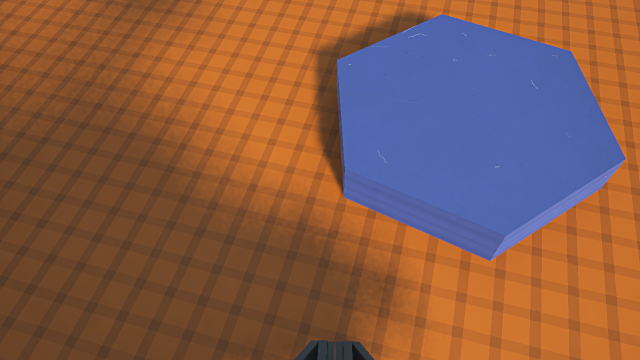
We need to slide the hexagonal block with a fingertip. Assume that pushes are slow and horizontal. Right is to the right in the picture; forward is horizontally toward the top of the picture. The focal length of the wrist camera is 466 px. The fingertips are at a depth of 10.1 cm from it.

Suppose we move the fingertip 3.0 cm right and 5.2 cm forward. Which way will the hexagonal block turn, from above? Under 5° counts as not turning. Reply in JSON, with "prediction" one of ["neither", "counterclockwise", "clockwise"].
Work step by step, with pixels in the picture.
The push goes from (335, 355) to (437, 160).
In the picture, it goes mostly up.
The center of mass is at (462, 121). Projected to the push's height, it's at (465, 114).
The push's line passes through the center of mass.
Pushing up, through the center of mass, slides it with almost no turn.
Answer: {"prediction": "neither"}

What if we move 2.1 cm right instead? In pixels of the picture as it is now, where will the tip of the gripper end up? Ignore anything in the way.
(434, 354)

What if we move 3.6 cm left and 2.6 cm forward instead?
(190, 248)
